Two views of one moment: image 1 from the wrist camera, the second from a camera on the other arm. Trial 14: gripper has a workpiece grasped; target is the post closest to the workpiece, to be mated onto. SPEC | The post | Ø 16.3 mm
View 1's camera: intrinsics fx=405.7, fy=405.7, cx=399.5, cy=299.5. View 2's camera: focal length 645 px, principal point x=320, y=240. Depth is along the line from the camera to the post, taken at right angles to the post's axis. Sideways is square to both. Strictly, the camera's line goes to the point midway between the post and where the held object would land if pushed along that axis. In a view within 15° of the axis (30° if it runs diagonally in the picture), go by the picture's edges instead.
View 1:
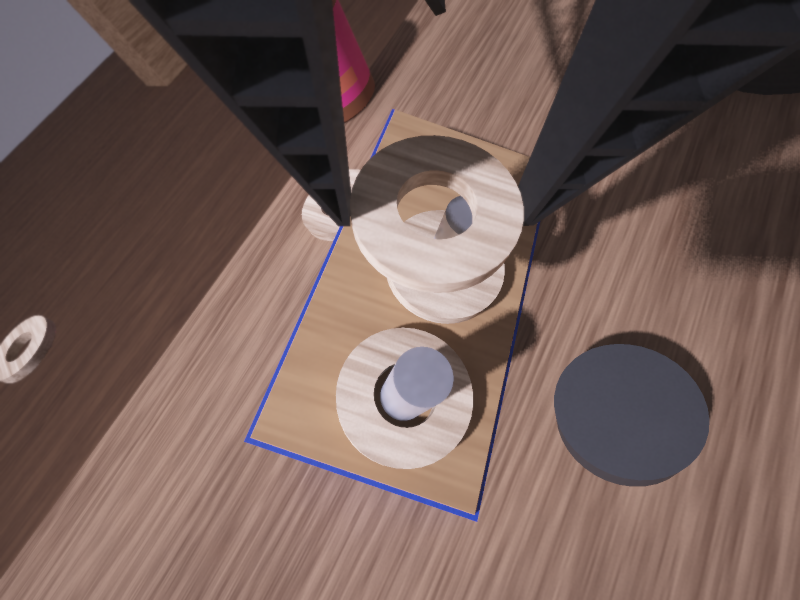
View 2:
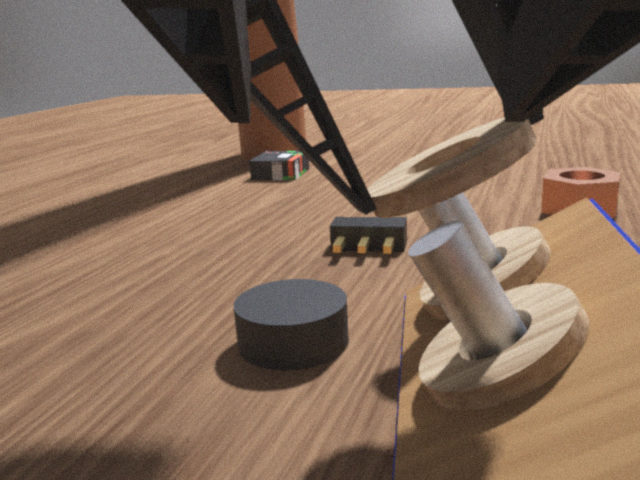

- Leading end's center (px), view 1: x=434, y=216
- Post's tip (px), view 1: x=470, y=216
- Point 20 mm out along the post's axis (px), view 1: x=492, y=175
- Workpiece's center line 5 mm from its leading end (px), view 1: x=436, y=206
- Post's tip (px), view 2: x=435, y=238
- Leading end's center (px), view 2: x=452, y=176
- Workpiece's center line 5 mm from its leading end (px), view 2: x=445, y=160
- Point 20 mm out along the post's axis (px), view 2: x=395, y=174
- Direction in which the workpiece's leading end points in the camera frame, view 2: [0.46, 0.87, 0.19]
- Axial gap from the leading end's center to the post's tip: 9.5 mm
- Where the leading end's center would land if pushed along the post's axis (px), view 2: x=470, y=205
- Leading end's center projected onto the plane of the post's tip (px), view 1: x=427, y=233
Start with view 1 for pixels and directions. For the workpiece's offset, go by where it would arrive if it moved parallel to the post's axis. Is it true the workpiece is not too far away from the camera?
Yes
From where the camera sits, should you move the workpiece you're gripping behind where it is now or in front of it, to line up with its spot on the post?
Behind
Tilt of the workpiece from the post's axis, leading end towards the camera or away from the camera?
Away
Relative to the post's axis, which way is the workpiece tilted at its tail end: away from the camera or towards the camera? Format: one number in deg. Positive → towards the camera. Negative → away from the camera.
2
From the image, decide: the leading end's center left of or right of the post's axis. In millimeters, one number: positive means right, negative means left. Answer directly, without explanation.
-9.8
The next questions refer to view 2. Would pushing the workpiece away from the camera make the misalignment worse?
Yes
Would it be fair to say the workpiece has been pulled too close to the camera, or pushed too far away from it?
pushed
